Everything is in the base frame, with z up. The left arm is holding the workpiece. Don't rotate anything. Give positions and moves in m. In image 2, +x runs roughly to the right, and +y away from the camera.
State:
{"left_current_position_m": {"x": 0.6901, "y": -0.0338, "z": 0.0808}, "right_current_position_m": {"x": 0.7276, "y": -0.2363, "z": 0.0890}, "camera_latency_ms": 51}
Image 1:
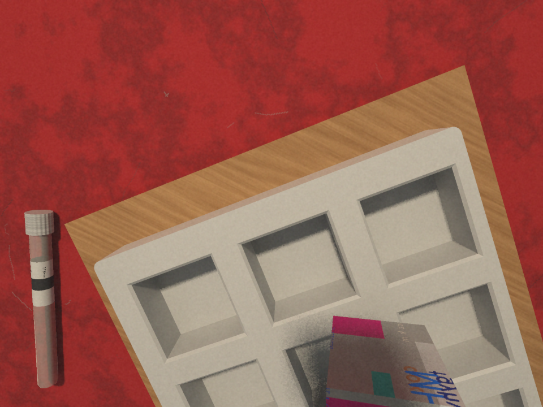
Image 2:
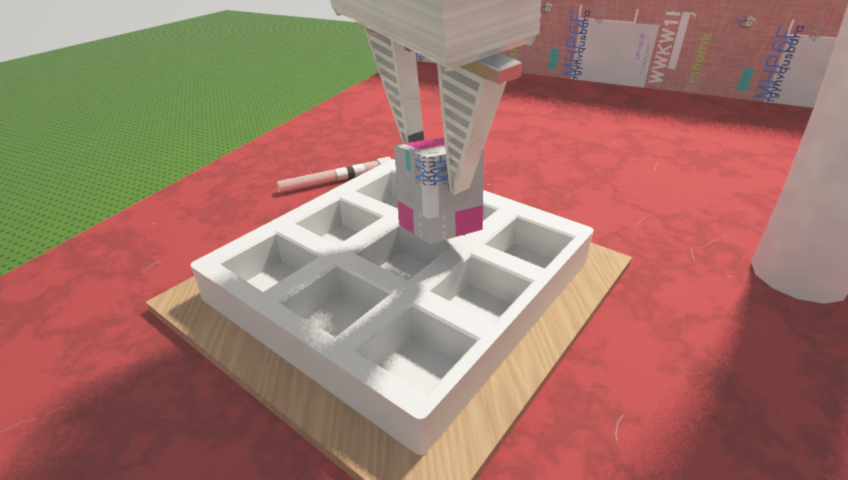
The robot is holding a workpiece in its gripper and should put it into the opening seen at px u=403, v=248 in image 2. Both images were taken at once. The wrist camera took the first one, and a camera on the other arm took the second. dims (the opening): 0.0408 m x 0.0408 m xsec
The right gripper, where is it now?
{"x": 0.7276, "y": -0.2363, "z": 0.0890}
